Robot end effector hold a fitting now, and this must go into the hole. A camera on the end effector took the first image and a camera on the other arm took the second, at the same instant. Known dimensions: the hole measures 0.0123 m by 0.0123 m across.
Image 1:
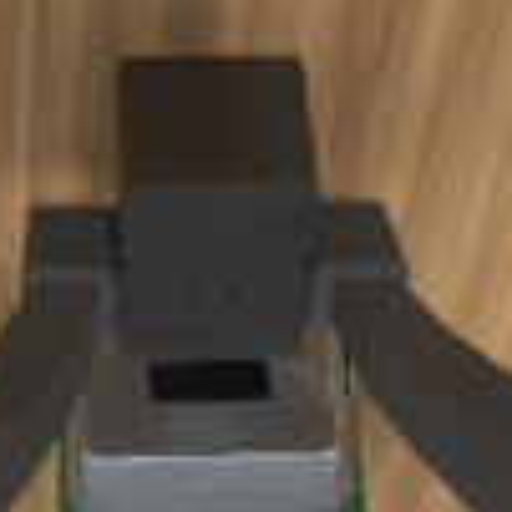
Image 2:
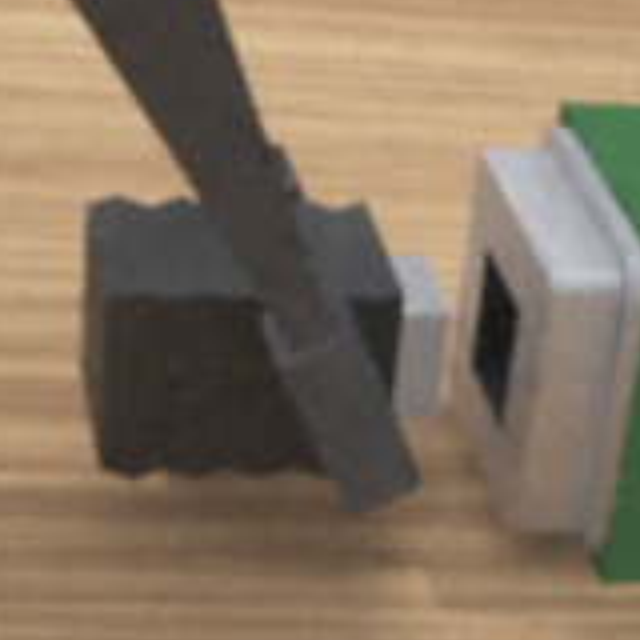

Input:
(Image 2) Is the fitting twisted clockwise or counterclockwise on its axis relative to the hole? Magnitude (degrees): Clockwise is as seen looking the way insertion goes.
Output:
0°
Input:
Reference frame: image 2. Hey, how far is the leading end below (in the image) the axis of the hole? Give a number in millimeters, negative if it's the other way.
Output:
0
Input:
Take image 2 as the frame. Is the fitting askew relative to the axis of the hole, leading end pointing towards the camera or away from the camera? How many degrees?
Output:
0°
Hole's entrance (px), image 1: x=207, y=353
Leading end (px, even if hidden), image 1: x=207, y=321
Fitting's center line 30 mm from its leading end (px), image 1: x=215, y=122
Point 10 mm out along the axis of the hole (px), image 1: x=208, y=295
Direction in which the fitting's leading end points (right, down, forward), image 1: [-0.01, 0.69, 0.73]
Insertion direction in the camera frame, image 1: [0.00, 0.69, 0.73]
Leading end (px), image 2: x=433, y=338
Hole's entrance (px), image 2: x=494, y=339
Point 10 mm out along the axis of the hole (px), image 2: x=387, y=339
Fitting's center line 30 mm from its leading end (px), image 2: x=98, y=336
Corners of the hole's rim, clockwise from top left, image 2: x=487, y=247, x=519, y=311, x=501, y=432, x=470, y=365
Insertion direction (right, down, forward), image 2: [0.96, -0.04, 0.29]
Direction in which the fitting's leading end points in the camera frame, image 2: [0.96, -0.04, 0.28]
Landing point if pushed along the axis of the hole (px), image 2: x=494, y=338
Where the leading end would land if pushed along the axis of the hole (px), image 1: x=207, y=353
